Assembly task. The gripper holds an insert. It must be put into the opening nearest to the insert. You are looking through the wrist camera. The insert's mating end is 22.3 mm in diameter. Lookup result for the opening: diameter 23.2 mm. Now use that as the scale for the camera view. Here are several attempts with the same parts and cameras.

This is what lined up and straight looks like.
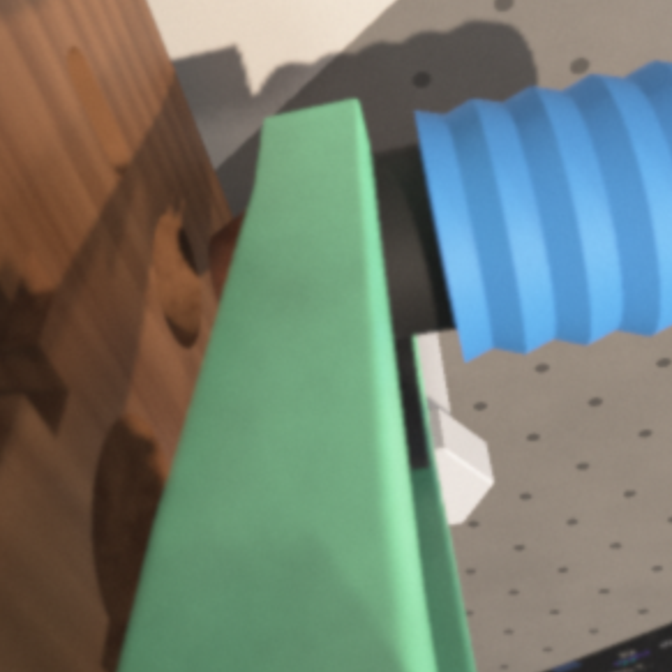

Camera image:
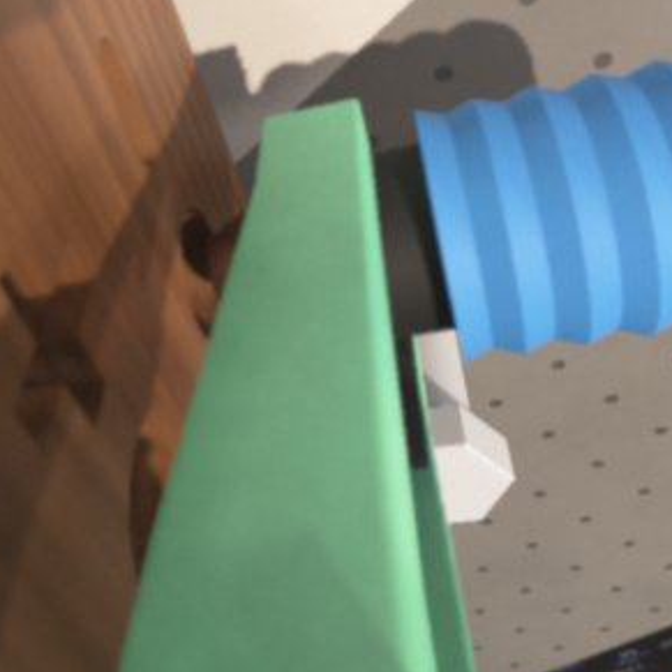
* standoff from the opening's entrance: 3 mm

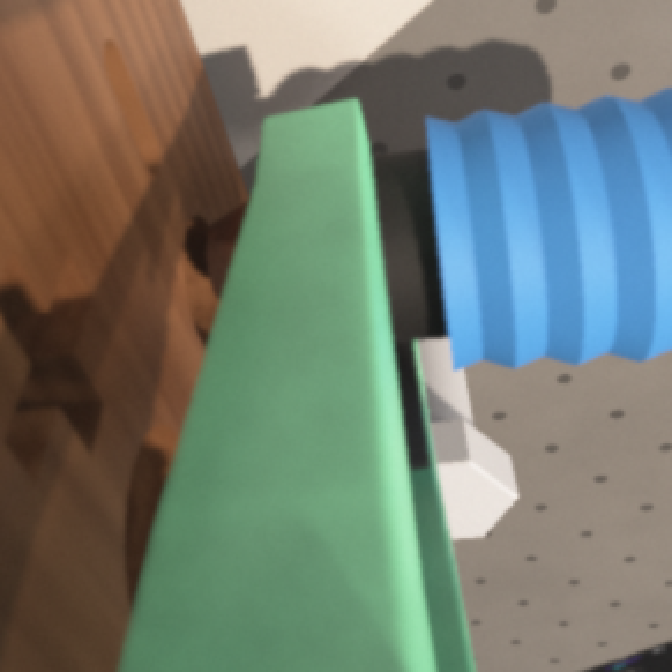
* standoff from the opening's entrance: 1 mm
